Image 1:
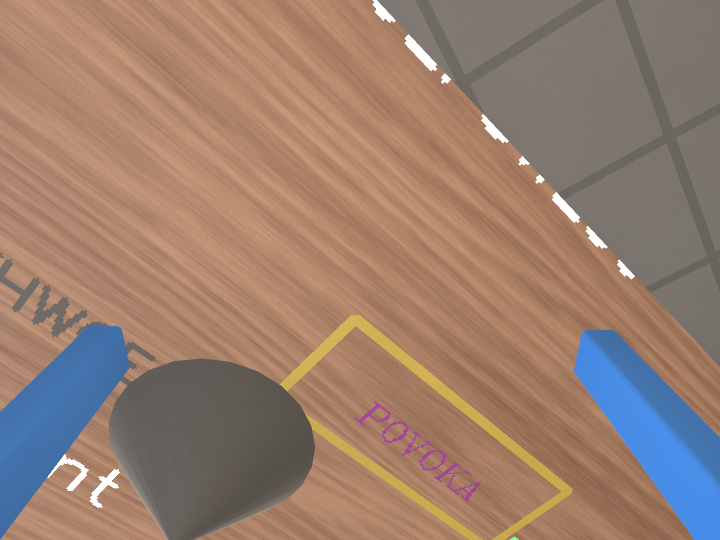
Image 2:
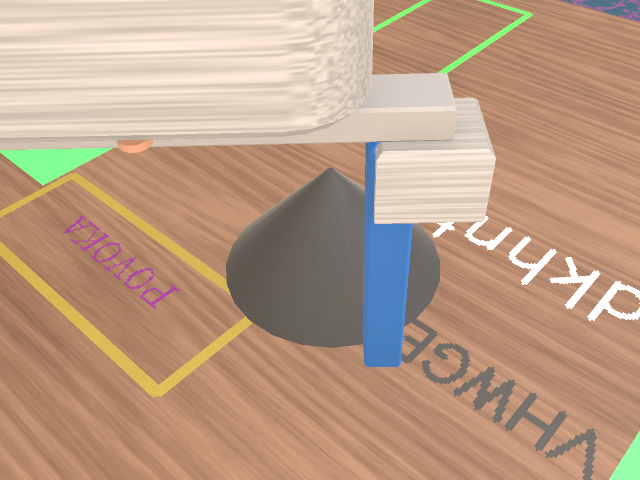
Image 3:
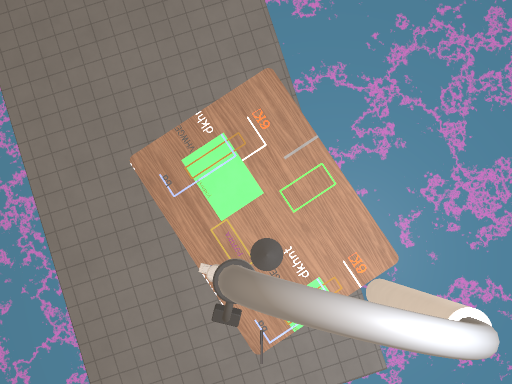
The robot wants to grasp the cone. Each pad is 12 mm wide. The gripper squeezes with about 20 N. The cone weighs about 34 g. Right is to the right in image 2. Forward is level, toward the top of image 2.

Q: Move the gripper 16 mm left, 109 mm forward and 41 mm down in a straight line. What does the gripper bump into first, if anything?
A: The cone
